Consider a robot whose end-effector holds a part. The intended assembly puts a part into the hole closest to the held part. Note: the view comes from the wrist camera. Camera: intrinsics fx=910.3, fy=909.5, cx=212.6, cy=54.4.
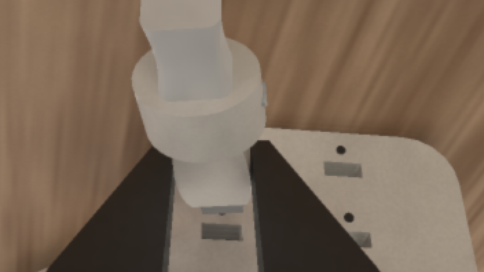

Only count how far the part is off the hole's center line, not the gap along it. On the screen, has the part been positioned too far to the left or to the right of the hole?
It has been positioned too far to the left.
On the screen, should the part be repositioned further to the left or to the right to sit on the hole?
It should be repositioned further to the right.
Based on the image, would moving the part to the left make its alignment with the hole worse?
Yes
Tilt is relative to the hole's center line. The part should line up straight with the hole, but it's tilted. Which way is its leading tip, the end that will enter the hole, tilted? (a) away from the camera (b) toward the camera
a
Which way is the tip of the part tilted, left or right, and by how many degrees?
Right, 14 degrees
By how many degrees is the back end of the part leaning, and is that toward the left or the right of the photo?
14°, toward the left.
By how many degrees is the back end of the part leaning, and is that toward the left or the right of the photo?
14°, toward the left.
